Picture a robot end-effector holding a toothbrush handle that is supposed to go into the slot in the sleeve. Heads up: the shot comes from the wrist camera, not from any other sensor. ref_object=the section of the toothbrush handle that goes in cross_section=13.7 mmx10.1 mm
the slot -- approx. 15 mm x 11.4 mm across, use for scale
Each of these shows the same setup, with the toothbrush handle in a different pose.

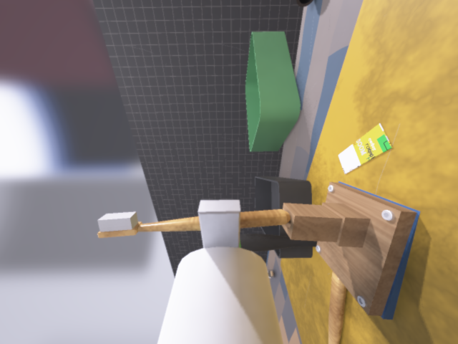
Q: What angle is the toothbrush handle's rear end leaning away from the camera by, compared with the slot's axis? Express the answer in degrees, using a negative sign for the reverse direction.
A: -2
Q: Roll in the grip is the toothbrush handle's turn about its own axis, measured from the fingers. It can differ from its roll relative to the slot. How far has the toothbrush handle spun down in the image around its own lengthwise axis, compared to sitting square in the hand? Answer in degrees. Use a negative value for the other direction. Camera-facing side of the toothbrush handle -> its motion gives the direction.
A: -17
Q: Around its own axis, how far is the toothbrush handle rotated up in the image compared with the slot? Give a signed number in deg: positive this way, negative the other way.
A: -1
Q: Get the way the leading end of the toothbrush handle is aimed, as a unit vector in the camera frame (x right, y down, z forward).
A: [0.99, -0.05, 0.09]

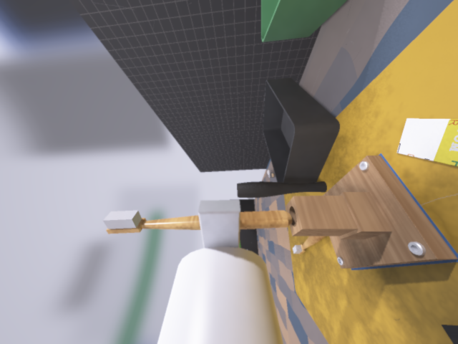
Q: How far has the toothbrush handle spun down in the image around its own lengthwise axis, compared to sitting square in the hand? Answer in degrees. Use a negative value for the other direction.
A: 0
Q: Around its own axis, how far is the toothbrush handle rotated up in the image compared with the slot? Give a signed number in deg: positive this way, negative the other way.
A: +26
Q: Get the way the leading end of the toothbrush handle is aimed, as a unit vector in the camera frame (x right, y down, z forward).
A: [1.00, -0.05, -0.01]
